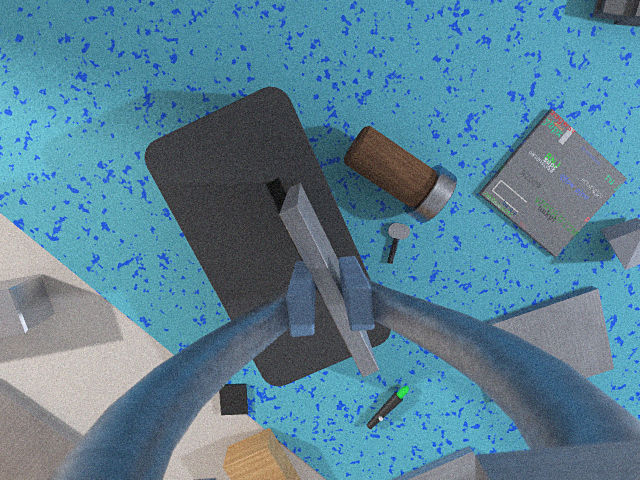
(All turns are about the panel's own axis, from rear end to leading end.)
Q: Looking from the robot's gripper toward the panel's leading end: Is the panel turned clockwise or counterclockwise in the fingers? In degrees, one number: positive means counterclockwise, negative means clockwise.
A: 20
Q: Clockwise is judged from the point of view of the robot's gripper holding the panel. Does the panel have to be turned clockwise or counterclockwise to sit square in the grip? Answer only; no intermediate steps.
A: clockwise
